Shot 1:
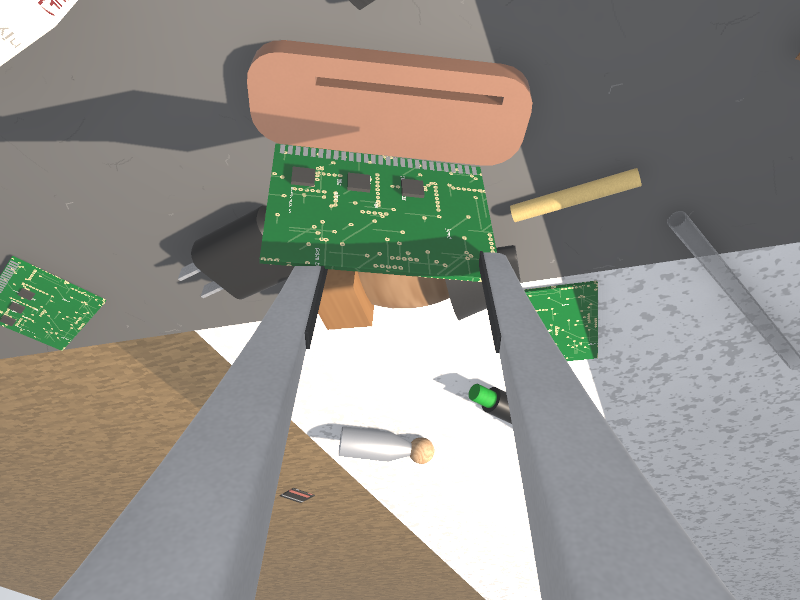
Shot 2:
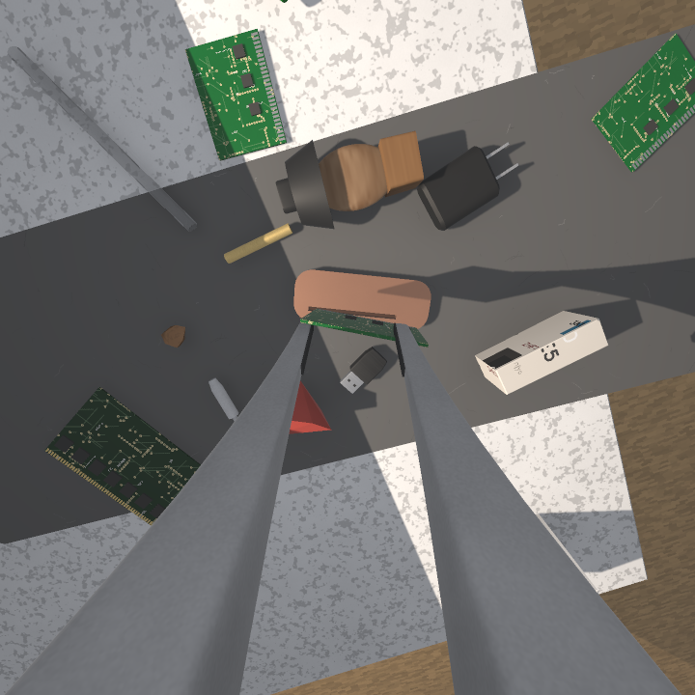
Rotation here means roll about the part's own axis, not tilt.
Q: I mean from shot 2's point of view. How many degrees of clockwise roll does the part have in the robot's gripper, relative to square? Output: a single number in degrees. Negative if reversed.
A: +10
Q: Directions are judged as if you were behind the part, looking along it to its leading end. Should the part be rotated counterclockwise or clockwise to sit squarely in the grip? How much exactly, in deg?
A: Counterclockwise, 10°
